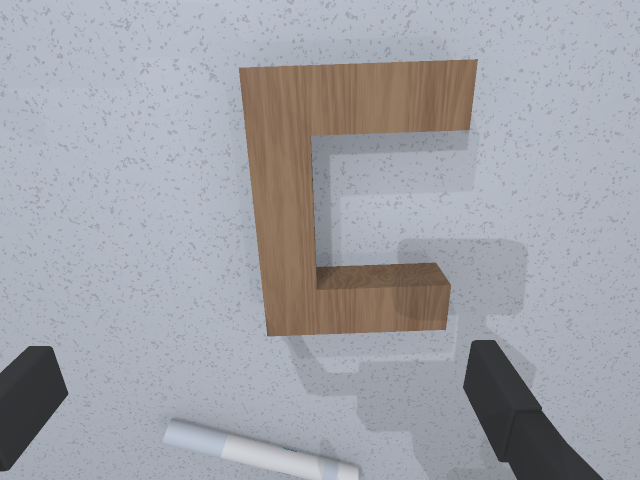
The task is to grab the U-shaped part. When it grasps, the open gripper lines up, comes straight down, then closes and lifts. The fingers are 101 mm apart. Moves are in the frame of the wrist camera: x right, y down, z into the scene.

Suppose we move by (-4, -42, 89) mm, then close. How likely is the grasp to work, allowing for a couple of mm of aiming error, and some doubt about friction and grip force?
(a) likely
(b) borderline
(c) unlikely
b

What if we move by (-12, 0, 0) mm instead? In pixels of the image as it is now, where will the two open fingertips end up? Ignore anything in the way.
(13, 370) and (418, 364)

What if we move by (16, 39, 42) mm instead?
(186, 439) and (466, 434)
